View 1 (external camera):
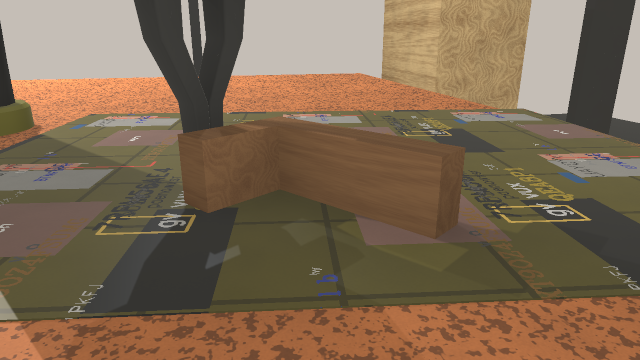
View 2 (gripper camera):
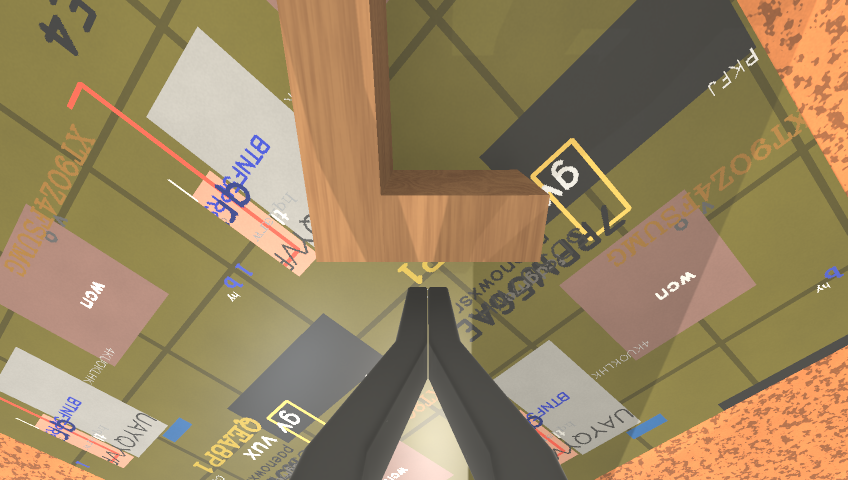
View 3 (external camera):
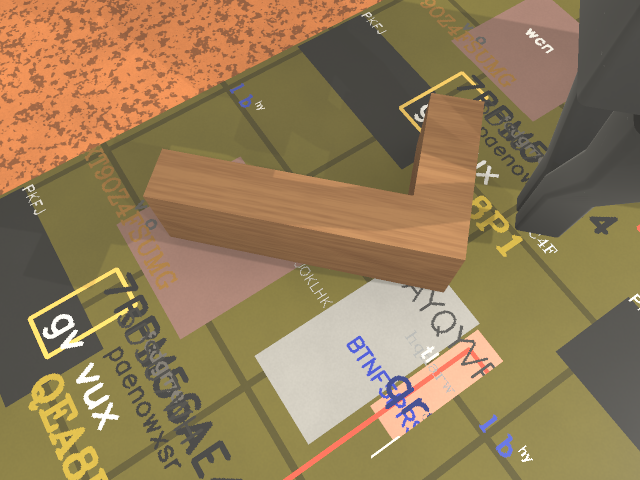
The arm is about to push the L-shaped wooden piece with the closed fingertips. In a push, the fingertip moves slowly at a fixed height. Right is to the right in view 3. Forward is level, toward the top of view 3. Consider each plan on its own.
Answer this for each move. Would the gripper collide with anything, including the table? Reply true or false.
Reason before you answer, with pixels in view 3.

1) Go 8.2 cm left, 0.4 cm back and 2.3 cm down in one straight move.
Path of the gripper's tip: (538, 216) to (311, 251)
Height above the table: 1.4 cm to -1.0 cm
After 2.1 cm, a finger hits the L-shaped wooden piece at (471, 206).
Answer: true

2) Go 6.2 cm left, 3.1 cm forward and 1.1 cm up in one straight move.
Path of the gripper's tip: (538, 216) to (365, 128)
Height above the table: 1.4 cm to 2.5 cm
After 2.1 cm, a finger hits the L-shaped wooden piece at (464, 189).
Answer: true
